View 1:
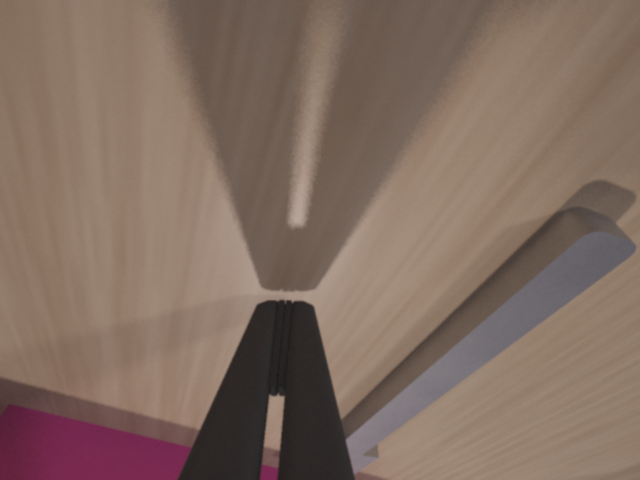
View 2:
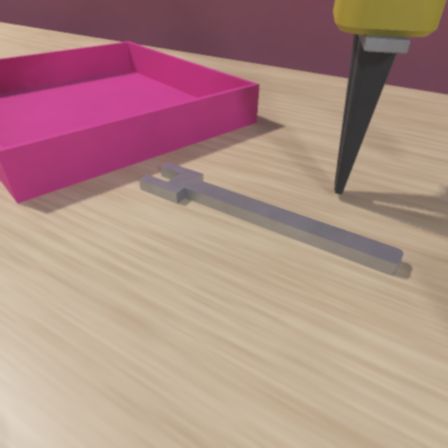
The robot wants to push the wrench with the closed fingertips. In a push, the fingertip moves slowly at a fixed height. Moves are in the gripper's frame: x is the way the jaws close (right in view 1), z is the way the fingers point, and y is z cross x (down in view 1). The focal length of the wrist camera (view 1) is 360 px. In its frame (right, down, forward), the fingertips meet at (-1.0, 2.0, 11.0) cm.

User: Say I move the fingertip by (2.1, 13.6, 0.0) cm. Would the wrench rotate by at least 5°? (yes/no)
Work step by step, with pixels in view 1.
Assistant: The push goes from (285, 305) to (335, 456).
In view 1, it goes mostly down.
The center of mass is at (394, 403).
The push's line passes left of the center of mass.
Pushing down, left of the center of mass, turns it counterclockwise.
Answer: yes
